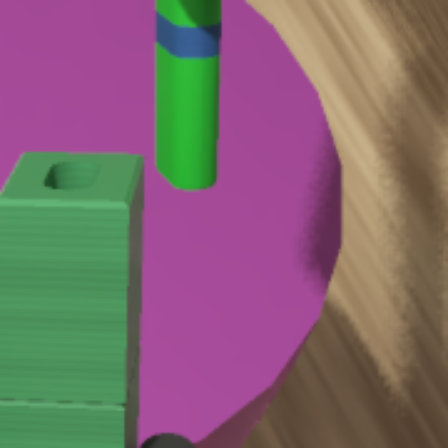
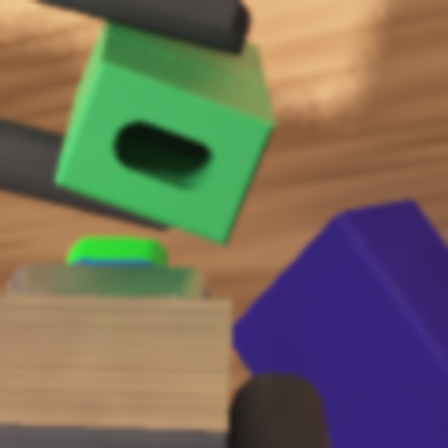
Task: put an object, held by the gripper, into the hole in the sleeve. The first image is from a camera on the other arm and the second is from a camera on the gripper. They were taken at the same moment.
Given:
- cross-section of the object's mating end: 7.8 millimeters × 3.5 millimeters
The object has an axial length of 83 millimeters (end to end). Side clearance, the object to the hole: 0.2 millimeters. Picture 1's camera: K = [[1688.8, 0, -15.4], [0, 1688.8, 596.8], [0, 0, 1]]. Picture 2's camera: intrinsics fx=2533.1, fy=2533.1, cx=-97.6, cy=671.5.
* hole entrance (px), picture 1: (72, 175)
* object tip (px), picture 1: (185, 175)
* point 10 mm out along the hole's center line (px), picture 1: (72, 42)
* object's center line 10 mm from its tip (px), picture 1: (187, 41)
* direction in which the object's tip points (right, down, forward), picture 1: [0.05, 0.86, 0.51]
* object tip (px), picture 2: (118, 259)
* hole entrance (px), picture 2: (164, 155)
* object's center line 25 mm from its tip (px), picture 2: (100, 324)
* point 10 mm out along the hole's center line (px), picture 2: (163, 179)
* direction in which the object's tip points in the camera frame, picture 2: [0.13, -0.34, 0.93]
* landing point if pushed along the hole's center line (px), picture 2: (119, 258)
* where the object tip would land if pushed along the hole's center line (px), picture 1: (185, 179)
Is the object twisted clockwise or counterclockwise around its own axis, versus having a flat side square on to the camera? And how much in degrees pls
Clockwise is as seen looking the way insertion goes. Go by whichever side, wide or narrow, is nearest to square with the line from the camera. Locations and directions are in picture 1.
16.3° counterclockwise
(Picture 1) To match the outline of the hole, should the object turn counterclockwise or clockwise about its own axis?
clockwise
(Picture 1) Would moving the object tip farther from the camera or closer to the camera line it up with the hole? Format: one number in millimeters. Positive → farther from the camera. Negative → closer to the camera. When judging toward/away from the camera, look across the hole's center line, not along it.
1.1
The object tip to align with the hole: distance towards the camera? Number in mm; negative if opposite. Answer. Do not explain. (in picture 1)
-1.1
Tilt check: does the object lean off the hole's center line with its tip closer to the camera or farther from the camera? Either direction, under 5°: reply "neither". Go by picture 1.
neither
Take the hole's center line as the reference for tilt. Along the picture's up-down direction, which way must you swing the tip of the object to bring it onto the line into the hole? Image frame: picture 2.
Upward
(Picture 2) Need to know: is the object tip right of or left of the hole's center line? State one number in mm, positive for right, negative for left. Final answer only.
-3.3
